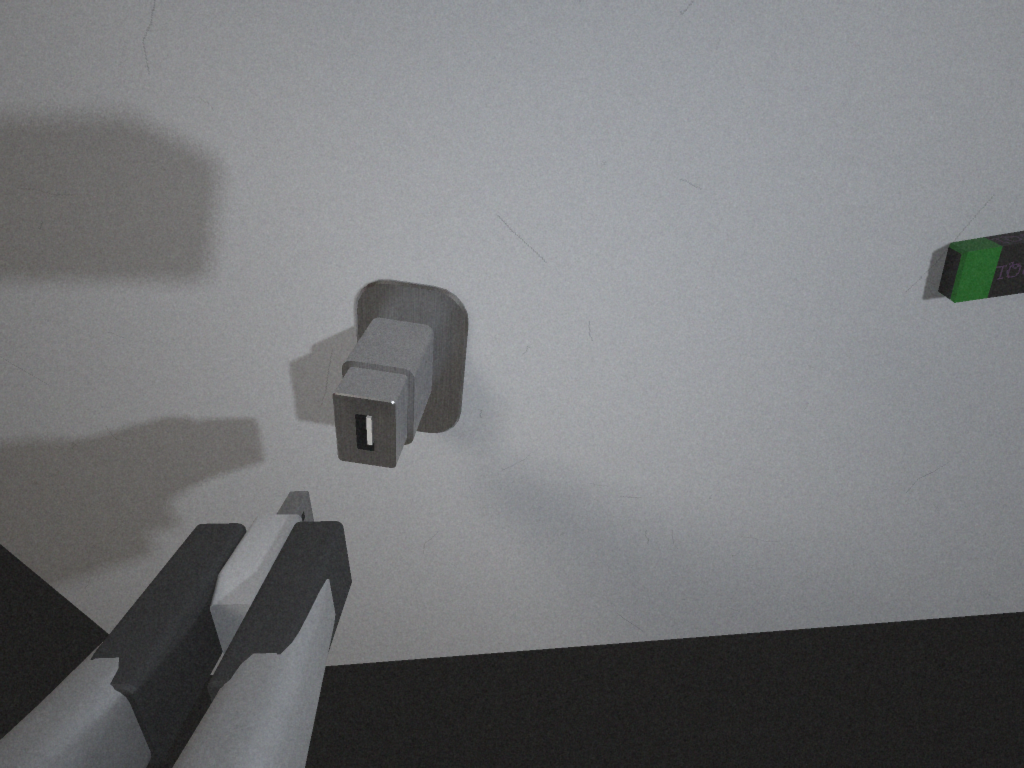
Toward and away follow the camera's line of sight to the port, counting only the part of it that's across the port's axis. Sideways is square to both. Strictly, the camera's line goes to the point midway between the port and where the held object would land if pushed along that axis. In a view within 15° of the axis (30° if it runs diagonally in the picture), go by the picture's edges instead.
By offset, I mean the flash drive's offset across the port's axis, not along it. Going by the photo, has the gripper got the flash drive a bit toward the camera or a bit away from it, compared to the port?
A bit away from the camera, 10 mm.
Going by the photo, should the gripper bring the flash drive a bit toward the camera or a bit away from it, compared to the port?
A bit toward the camera, 10 mm.
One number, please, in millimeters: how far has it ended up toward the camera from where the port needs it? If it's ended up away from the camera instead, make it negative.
-10 mm
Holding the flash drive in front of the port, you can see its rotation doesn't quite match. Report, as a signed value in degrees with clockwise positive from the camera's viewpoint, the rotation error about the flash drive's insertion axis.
-7 degrees
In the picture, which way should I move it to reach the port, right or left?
right
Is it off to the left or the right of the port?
left
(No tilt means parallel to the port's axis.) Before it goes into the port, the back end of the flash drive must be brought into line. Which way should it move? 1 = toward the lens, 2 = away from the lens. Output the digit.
2
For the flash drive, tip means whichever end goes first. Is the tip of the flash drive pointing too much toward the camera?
No
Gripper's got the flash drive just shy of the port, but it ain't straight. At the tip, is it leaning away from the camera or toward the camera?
Away
